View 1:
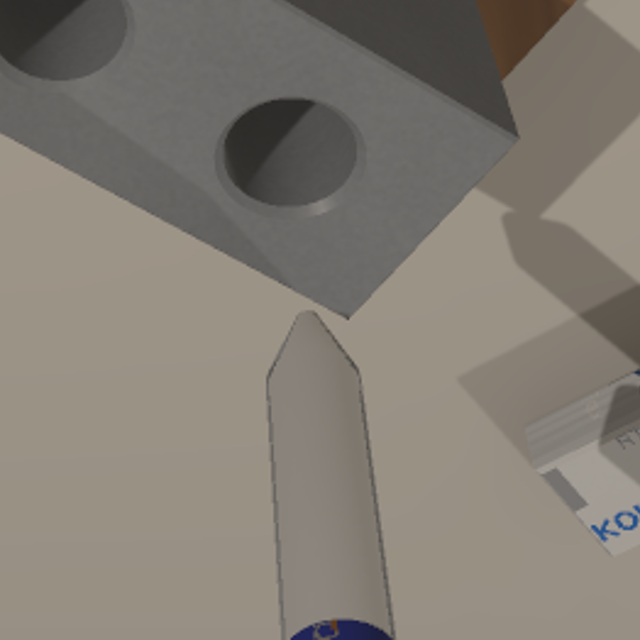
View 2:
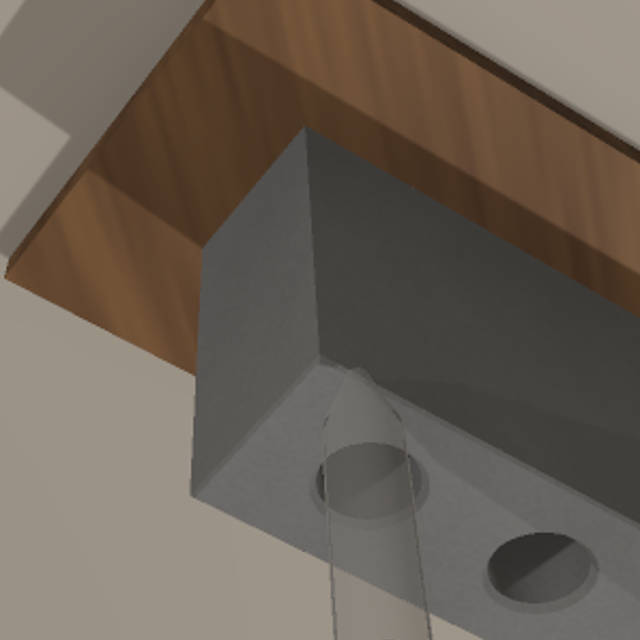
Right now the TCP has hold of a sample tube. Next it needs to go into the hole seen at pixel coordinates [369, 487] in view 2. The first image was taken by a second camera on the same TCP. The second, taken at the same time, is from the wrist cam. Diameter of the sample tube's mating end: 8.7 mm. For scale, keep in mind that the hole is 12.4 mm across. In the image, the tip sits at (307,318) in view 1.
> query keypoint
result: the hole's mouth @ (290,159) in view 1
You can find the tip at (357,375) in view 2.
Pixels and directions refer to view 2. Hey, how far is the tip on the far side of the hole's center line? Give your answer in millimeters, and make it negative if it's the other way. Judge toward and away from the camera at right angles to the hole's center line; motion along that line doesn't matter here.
-18

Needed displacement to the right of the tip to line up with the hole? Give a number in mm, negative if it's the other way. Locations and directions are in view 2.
0
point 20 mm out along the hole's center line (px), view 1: (306,321)
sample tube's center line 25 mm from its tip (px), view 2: (377,579)
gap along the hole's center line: 1 mm
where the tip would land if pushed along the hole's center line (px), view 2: (356,367)
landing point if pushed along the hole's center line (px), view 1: (306,310)
